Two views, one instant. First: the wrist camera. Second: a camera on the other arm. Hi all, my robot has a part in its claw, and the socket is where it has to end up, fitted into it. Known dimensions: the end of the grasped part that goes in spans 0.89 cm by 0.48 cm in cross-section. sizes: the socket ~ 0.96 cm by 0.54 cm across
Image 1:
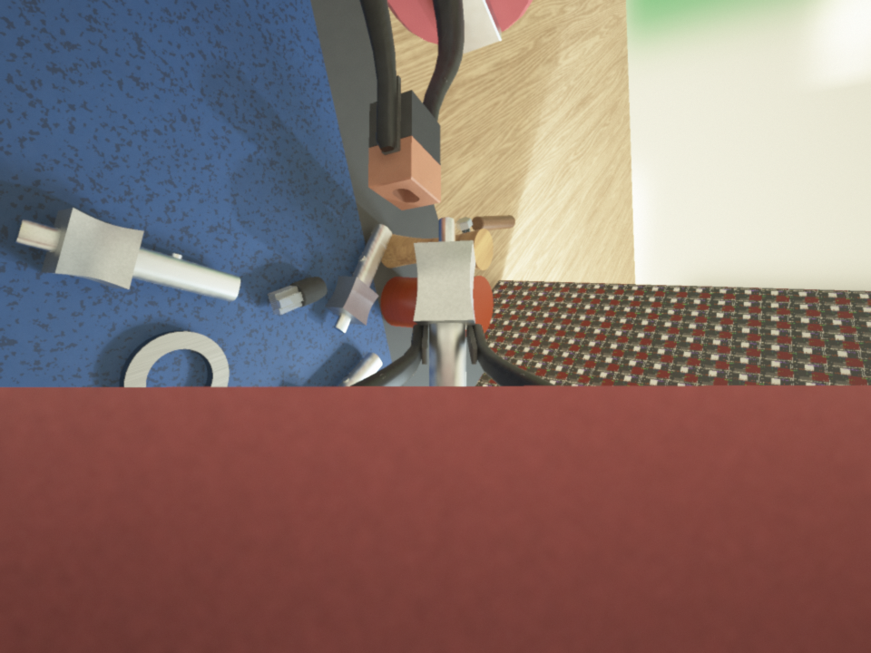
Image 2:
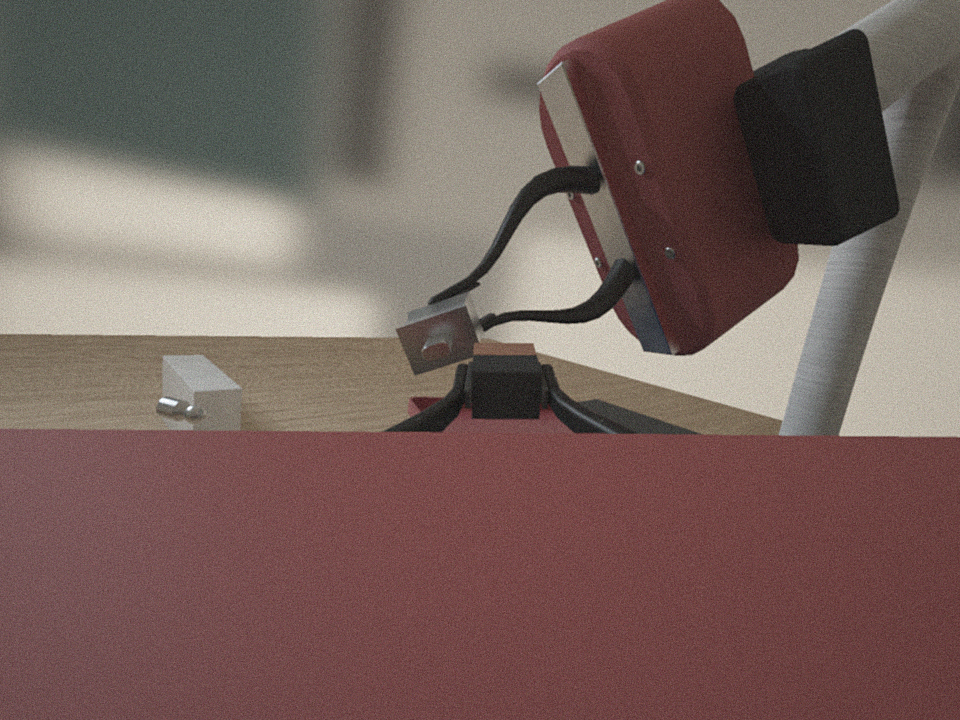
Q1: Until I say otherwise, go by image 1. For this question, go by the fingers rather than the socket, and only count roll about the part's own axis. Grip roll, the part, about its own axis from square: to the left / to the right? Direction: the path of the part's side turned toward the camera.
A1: Left

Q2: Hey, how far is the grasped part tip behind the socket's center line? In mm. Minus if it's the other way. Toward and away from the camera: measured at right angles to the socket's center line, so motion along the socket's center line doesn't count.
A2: 16.5

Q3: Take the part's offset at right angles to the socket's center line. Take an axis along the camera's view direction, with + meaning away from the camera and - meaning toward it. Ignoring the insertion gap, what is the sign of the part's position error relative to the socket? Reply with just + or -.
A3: +

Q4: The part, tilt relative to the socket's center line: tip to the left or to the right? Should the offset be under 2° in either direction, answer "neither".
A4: neither

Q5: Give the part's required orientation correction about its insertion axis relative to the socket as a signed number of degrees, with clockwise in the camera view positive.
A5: -19°

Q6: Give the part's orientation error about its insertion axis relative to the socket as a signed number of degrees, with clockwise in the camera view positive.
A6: 19°
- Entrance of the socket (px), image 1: [406, 196]
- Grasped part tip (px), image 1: [446, 222]
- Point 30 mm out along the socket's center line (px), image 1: [405, 304]
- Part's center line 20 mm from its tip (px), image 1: [447, 285]
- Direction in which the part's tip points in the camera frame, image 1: [0.00, -0.99, 0.12]
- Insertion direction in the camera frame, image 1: [0.00, -0.99, 0.12]
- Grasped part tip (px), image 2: [436, 351]
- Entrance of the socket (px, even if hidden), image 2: [503, 363]
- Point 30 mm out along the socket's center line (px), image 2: [501, 334]
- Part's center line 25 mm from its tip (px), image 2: [444, 329]
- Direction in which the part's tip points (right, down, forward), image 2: [-0.02, 0.33, -0.94]
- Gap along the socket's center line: 1.1 mm
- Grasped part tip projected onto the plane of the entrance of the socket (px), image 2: [435, 353]
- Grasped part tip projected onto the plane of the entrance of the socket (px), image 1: [446, 218]
